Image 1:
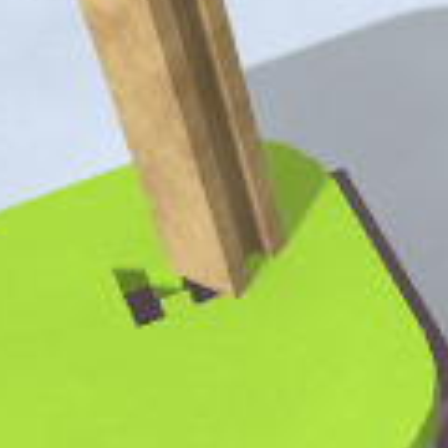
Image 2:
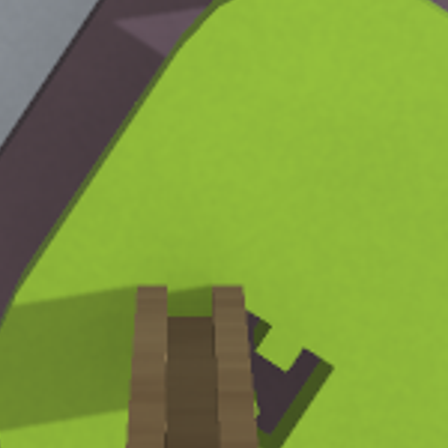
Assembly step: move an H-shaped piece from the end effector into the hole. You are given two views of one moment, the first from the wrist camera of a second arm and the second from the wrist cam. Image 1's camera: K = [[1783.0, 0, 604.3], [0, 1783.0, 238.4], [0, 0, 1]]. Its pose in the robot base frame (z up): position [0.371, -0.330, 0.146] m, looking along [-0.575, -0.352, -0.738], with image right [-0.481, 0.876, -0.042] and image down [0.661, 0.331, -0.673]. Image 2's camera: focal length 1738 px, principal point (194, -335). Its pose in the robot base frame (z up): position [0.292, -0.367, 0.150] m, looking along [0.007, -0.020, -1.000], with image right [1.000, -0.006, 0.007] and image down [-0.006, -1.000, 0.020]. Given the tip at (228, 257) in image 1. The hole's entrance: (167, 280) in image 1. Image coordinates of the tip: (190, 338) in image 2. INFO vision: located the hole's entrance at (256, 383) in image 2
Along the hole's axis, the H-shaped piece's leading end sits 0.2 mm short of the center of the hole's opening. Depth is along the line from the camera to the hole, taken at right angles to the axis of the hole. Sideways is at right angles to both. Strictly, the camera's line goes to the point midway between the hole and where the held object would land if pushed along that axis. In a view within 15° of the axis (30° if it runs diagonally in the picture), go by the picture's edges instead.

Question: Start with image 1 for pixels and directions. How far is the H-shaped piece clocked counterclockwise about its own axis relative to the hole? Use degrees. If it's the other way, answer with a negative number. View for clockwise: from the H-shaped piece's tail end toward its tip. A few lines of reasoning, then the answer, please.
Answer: Across its tip, its midline runs from (202, 285) to (253, 229)
Matched to the hole, that would run from (188, 272) to (267, 241)
So it's rolled about 34° counterclockwise
Final answer: 34

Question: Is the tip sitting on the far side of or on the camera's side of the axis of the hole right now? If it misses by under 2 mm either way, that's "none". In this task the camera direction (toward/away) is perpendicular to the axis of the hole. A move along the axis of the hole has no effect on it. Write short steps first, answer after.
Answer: Image 1: tip at (228, 257), hole at (167, 280)
Image 2: tip at (190, 338), hole at (256, 383)
Let g be the gap along the axis, d the offset away from image 1's camera, and s the offset to the right in image 1
s ≈ 6.0 mm
In image 1 it looks 0.3 mm out along the axis: 0.69 g + 0.72 d - 0.02 s = 0.3
In image 2 it looks -4.6 mm across the axis (right is positive): -0.71 d - 0.71 s = -4.6
Solving: g = 0.1 mm, d = 0.5 mm
Final answer: none

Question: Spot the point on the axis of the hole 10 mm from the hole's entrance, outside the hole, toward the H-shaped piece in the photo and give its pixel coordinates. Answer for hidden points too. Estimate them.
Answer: (142, 206)

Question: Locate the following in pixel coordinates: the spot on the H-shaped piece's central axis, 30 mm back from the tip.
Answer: (155, 10)

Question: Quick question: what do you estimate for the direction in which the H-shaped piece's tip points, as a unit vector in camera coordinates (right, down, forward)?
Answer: [0.04, 0.67, 0.74]

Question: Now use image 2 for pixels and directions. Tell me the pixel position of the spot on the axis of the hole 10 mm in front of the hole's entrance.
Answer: (263, 446)

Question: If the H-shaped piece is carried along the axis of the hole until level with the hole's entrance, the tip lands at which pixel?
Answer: (190, 337)

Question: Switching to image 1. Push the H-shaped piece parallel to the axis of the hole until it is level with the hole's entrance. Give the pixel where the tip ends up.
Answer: (228, 258)
